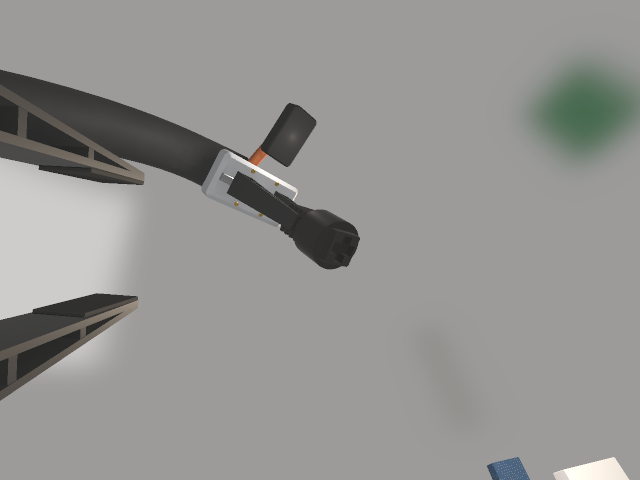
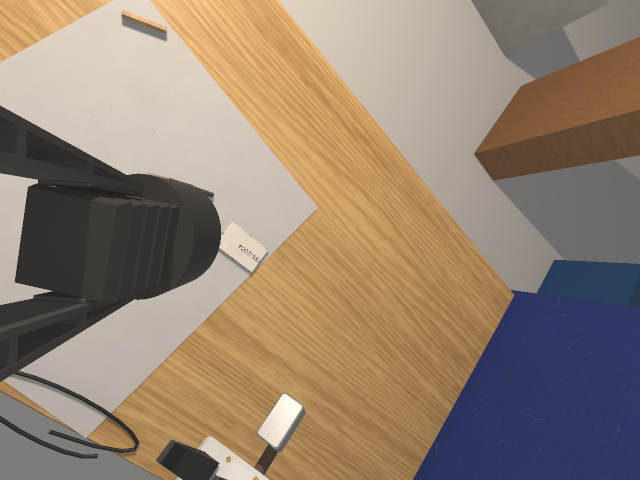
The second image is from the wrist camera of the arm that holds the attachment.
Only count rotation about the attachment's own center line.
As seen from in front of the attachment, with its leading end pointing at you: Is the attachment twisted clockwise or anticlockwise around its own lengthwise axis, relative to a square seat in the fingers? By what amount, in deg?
8 degrees anticlockwise
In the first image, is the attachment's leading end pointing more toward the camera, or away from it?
toward
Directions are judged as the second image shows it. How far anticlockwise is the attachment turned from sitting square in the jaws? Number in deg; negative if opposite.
-8
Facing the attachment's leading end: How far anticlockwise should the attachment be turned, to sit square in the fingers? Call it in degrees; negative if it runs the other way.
-8
